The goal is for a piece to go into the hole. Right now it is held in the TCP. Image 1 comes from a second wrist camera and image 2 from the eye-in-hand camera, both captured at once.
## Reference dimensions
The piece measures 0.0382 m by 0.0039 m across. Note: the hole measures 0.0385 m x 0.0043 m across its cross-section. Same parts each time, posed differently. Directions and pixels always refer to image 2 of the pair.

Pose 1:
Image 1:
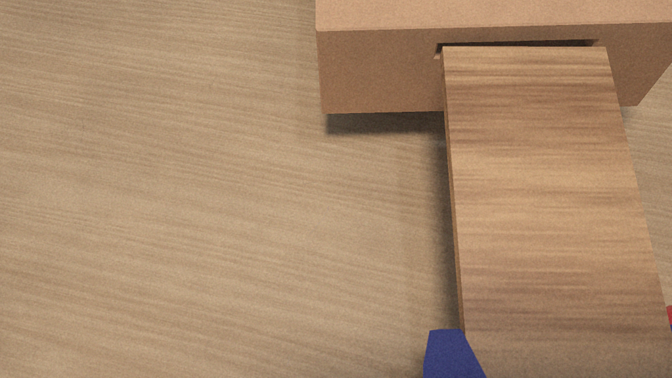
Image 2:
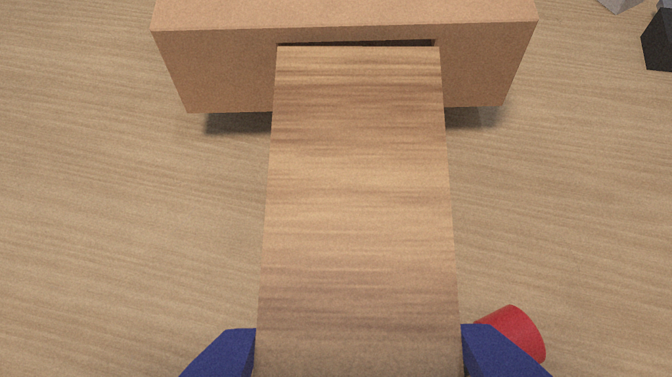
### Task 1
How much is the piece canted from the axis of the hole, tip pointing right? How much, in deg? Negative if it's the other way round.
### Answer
2.4
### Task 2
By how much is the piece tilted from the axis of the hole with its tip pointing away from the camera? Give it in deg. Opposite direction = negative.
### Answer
-7.9
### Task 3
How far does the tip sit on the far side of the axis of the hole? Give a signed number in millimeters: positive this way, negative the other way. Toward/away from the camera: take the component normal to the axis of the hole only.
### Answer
-2
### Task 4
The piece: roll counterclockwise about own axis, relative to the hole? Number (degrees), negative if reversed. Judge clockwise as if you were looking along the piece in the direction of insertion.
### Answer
0.0
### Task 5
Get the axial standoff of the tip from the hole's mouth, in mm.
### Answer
3 mm

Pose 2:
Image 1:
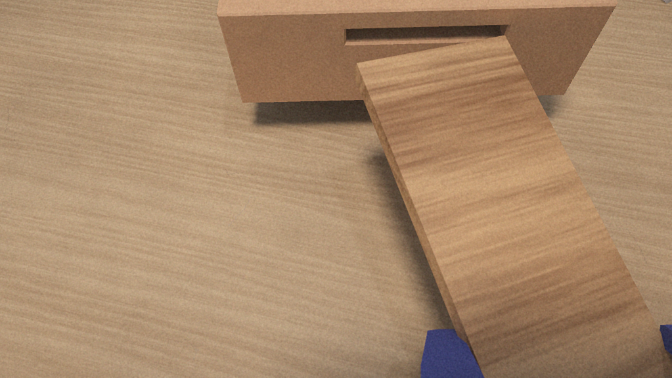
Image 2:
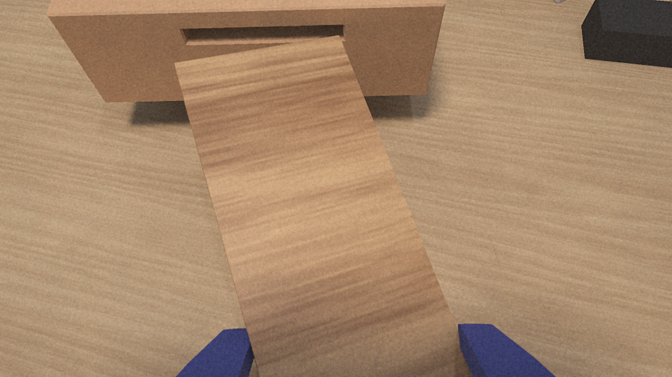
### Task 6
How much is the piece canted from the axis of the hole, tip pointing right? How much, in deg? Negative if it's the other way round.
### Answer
-19.7
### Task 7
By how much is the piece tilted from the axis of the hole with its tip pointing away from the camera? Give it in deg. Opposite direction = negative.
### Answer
-7.7
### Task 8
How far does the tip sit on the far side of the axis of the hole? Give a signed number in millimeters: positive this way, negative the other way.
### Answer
-2
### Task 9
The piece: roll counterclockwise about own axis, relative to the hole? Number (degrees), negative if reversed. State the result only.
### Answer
-9.8
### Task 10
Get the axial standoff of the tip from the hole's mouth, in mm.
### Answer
8 mm

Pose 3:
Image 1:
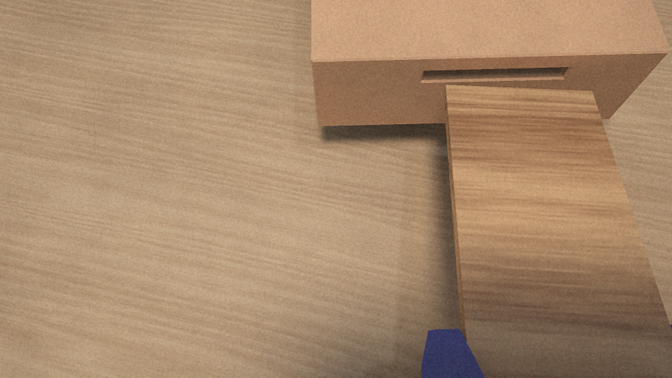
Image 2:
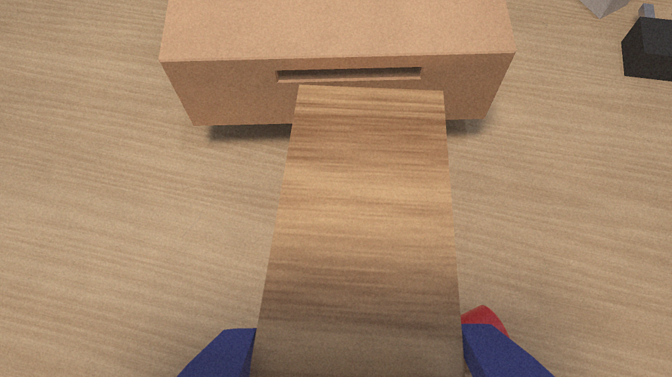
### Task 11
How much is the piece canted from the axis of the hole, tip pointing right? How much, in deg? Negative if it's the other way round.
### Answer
4.5
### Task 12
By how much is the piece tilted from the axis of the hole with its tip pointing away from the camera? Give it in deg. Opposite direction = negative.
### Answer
11.4
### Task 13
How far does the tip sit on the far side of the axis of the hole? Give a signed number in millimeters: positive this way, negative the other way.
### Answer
2
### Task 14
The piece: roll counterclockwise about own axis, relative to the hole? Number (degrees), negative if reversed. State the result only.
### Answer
0.0
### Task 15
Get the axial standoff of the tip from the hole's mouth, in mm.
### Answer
5 mm

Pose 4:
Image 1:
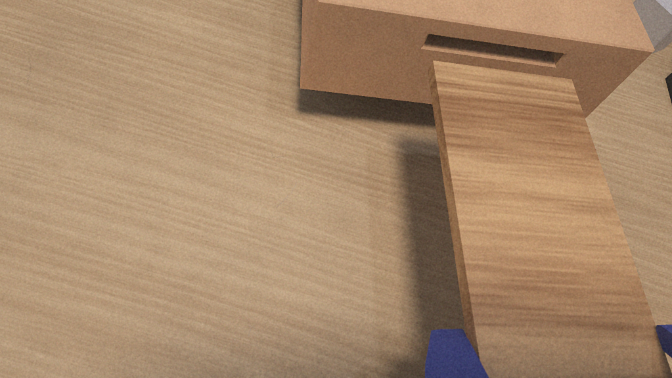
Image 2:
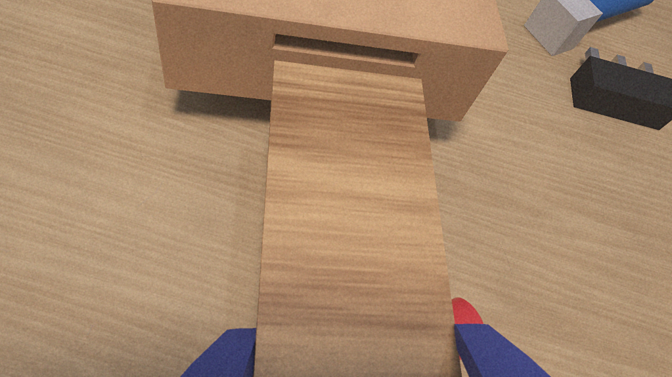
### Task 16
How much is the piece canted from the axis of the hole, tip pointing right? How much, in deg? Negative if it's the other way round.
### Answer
0.0
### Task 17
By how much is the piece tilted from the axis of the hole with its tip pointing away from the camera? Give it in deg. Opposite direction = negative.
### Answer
0.1
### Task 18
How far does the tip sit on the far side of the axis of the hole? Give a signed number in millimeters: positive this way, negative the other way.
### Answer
0
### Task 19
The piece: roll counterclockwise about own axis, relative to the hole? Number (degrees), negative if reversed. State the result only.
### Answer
0.0
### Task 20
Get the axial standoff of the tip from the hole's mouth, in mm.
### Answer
8 mm

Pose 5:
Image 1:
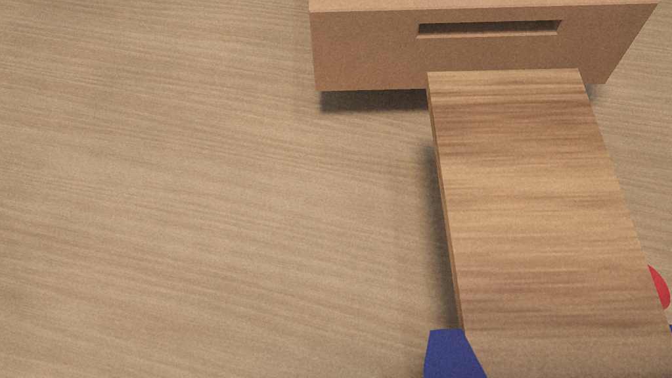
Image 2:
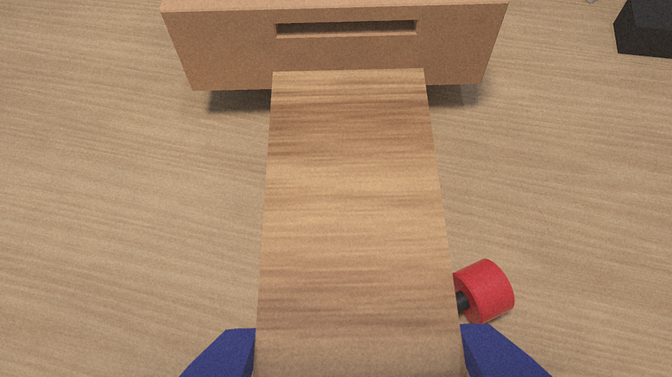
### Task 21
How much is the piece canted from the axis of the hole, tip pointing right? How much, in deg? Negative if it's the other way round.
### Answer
0.0
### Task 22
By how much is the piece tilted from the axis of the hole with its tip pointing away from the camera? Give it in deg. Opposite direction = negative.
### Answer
0.0
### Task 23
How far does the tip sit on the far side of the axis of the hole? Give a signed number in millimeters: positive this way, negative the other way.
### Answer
0
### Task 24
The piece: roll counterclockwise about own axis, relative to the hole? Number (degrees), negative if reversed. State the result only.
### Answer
0.0
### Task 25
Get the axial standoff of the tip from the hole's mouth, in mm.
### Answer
17 mm
